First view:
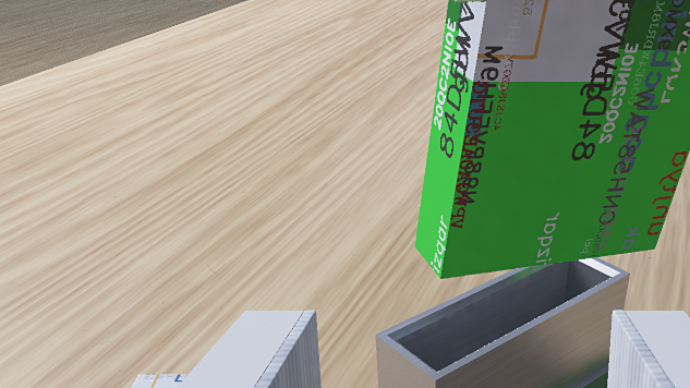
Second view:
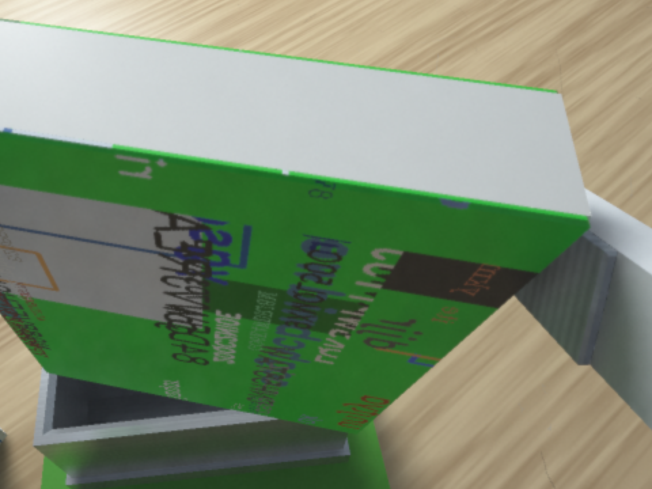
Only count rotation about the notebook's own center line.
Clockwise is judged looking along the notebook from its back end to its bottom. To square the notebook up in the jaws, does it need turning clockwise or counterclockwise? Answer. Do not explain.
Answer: Counterclockwise
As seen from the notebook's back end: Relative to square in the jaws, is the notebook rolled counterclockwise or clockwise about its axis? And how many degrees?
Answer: Clockwise, 10 deg
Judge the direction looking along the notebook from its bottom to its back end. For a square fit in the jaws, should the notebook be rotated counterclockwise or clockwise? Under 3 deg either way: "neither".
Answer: Clockwise
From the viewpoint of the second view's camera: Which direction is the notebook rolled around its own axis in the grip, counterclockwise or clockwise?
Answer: Clockwise
